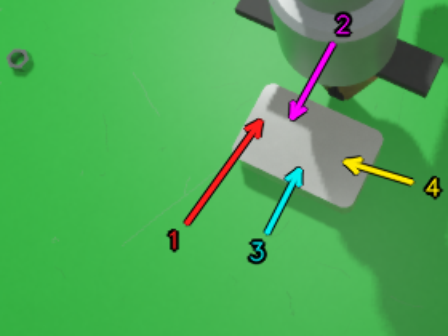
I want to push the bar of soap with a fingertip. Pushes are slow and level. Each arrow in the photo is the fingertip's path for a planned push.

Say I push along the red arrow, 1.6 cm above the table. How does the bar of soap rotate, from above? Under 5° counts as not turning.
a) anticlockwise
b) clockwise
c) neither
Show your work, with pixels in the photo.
The push goes from [187, 222] to [259, 122].
In the photo, it goes mostly up.
The center of mass is at [308, 149].
The push's line passes left of the center of mass.
Pushing up, left of the center of mass, turns it clockwise.
Answer: b
